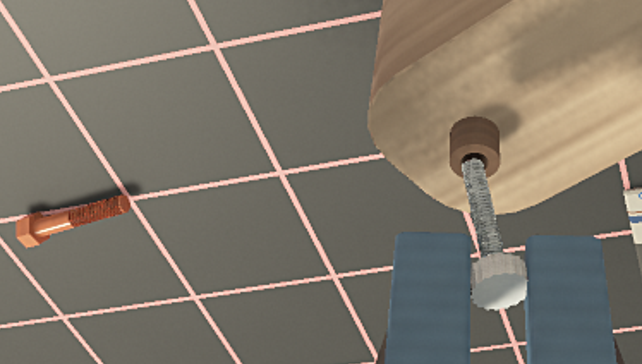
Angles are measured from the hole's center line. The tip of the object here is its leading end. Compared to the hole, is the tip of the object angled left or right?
Left.
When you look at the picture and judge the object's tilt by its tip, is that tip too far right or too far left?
The tip is too far left.
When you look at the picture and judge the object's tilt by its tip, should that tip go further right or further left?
The tip should go further right.
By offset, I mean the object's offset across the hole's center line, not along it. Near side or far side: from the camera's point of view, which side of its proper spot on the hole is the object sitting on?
Near side
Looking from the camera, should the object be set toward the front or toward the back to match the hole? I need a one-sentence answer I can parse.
It should be set toward the back.
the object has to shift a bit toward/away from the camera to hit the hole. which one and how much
away, 5.5 mm
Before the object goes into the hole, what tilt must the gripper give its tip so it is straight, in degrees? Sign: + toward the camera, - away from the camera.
-3°
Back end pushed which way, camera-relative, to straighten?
Toward the camera.
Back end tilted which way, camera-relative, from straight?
Away from the camera.
